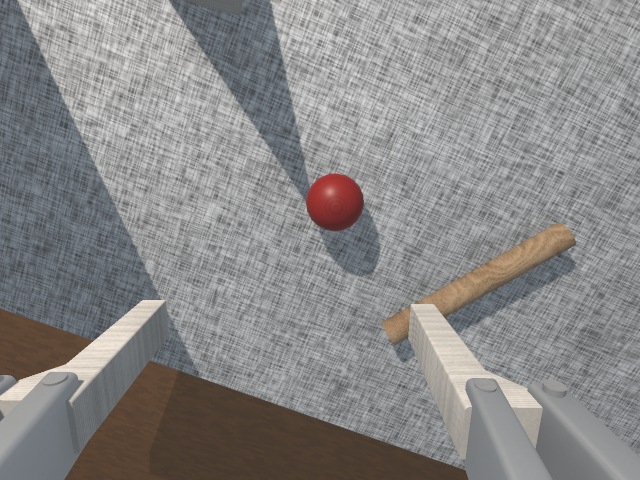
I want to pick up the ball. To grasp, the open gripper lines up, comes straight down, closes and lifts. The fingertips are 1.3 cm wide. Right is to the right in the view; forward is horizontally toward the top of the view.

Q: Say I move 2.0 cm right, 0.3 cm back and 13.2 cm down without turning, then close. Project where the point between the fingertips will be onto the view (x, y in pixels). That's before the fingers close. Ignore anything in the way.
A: (334, 234)

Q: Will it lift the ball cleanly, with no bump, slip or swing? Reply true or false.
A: false
